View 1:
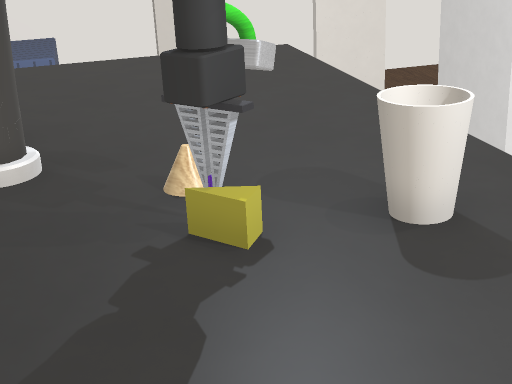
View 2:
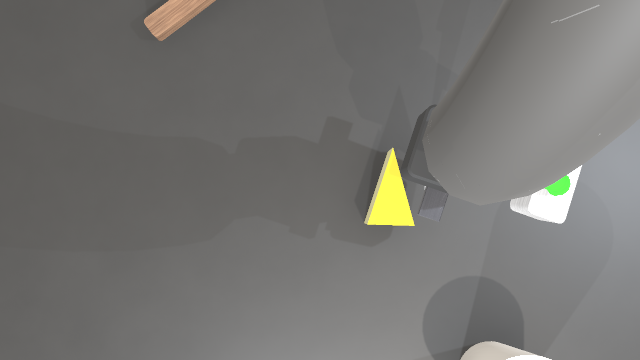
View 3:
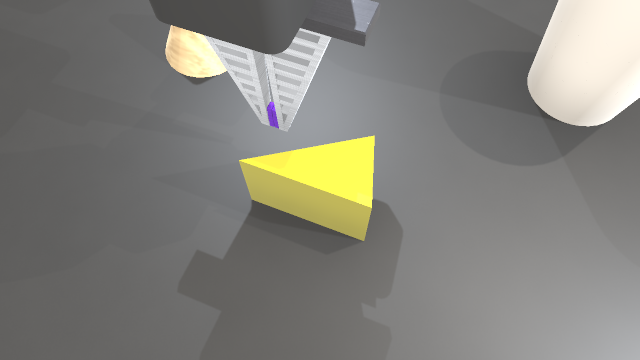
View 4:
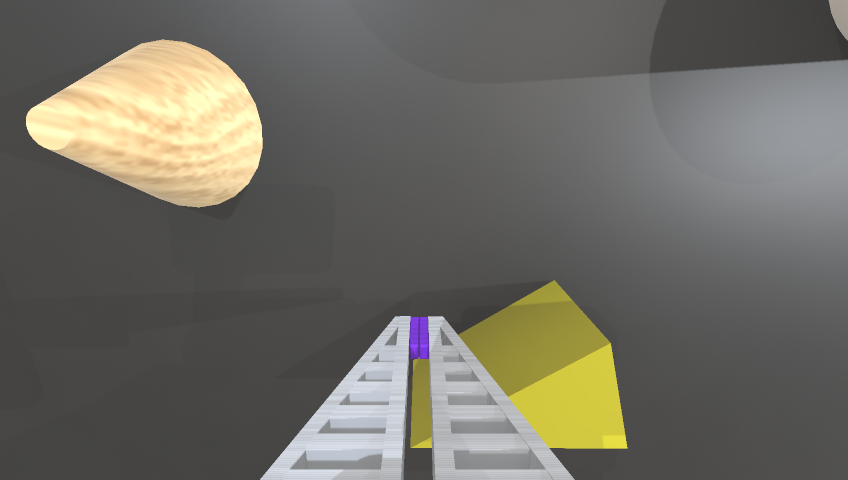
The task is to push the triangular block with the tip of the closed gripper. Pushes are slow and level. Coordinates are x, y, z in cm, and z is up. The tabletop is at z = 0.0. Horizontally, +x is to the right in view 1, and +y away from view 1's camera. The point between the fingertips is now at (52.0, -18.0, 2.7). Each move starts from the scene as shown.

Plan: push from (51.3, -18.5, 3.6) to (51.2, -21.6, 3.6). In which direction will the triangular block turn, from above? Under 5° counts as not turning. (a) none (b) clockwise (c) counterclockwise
c

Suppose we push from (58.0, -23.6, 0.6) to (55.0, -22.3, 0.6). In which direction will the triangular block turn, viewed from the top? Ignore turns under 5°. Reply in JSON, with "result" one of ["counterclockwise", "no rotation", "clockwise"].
{"result": "no rotation"}
